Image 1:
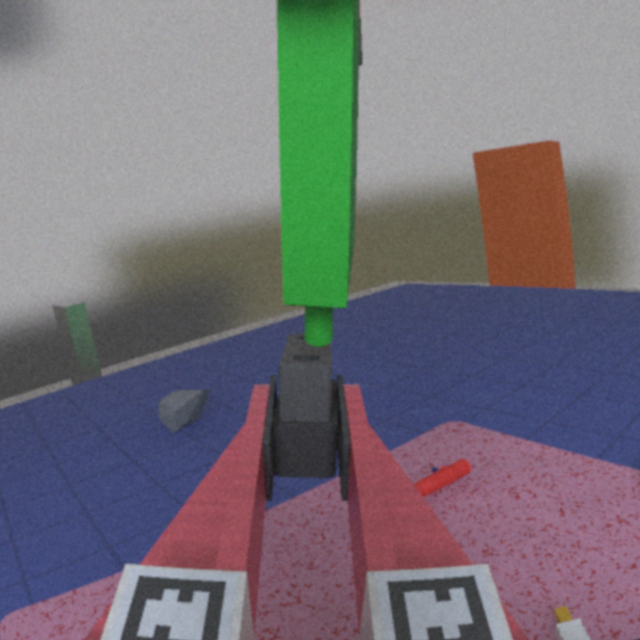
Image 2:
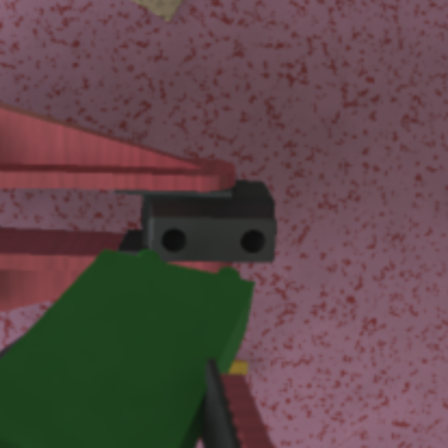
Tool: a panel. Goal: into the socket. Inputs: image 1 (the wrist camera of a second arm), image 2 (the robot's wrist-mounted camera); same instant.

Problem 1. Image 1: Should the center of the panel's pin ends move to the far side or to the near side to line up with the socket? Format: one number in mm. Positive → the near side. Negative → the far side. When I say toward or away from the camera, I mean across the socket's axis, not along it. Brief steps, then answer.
Image 1: leading end at [323, 318], socket at [307, 347]
Image 2: leading end at [189, 268], socket at [213, 241]
Let g be the gap along the axis, d the offset away from image 1's camera, and s the offset to the right in image 1
s ≈ 3.2 mm
In image 1 it looks 5.9 mm out along the axis: 0.97 g + 0.25 d = 5.9
In image 2 it looks -6.5 mm across the axis (right is positive): 0.96 d - 0.27 s = -6.5
Solving: g = 7.6 mm, d = -5.9 mm
=> -5.9
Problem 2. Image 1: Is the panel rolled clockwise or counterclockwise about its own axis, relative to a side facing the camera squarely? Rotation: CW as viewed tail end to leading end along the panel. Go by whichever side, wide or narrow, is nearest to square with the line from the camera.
Clockwise
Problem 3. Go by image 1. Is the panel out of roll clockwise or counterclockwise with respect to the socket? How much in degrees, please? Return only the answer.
5 degrees clockwise
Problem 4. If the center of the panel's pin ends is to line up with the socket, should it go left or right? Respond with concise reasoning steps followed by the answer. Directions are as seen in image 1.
Leading end at [323, 318], socket at [307, 347]
Gap along the axis ≈ 7.6 mm
Pushed straight in, it lands at [322, 354]
Its miss has a component of 14.8 px right
Scale that way ≈ 4.66 px/mm
Offset = 14.8 / 4.66 = 3.2 mm
=> Left
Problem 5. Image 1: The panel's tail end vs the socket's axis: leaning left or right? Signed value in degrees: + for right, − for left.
0
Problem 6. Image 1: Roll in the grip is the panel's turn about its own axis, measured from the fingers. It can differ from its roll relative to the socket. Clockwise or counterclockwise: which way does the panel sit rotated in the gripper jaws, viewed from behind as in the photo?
Clockwise
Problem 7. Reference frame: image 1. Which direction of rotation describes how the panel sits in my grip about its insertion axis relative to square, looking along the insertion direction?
Clockwise
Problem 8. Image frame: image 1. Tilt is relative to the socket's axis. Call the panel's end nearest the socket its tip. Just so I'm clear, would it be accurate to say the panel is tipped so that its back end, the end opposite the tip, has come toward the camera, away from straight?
Yes
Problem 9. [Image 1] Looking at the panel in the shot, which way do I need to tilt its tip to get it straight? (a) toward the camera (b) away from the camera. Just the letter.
a
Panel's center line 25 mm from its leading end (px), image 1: [324, 201]
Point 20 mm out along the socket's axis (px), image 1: [308, 256]
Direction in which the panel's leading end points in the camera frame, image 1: [0.01, 0.85, 0.52]
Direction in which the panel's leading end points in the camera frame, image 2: [0.34, -0.40, 0.85]
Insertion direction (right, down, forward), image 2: [0.03, -0.43, 0.90]
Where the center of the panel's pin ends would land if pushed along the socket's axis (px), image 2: [186, 254]
